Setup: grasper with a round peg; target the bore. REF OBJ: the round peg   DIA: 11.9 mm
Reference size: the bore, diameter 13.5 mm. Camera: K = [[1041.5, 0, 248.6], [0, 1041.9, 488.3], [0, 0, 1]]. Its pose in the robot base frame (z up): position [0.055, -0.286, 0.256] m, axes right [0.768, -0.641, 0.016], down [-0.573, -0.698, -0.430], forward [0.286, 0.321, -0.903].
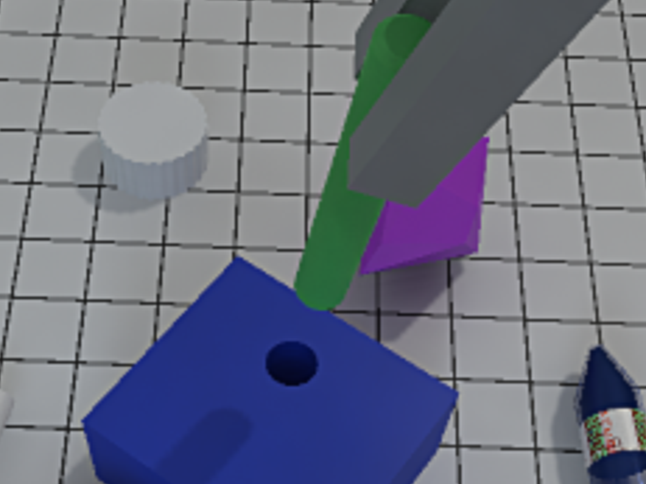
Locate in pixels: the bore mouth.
(291, 363)
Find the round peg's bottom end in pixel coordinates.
(319, 289)
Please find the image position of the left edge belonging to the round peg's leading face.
(299, 286)
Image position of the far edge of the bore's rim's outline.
(294, 341)
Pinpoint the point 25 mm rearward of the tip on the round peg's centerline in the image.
(341, 228)
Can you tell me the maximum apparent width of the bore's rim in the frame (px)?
53
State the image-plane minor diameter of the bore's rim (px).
45
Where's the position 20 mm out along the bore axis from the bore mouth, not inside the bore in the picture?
(296, 317)
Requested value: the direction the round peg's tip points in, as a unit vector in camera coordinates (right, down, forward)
[-0.12, 0.31, 0.94]
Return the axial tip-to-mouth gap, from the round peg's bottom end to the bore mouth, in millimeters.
34
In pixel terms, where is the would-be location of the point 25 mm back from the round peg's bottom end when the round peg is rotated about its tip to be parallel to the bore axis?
(328, 214)
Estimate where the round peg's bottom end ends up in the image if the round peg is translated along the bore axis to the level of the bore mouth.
(308, 370)
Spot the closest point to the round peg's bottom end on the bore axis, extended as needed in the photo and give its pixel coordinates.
(299, 281)
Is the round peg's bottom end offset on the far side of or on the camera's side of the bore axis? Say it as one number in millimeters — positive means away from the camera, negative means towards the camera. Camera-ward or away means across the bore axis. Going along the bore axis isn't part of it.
-2
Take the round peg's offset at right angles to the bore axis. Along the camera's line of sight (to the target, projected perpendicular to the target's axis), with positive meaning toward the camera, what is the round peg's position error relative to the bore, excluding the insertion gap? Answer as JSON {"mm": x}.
{"mm": 2}
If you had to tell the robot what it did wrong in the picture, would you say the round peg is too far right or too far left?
I'd say it's too far right.
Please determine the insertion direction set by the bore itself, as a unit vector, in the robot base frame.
[0.00, 0.00, -1.00]
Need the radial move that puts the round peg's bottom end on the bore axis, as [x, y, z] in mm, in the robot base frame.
[-1.9, 4.4, 0.0]
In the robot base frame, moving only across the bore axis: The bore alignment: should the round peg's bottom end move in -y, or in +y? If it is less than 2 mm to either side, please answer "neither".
+y
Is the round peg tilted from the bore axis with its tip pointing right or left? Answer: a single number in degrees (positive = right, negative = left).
-7
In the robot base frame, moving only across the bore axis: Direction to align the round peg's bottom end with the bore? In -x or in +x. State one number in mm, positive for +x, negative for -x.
-2
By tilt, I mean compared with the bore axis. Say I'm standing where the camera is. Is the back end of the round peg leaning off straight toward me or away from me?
Toward
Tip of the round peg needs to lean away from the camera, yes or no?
No
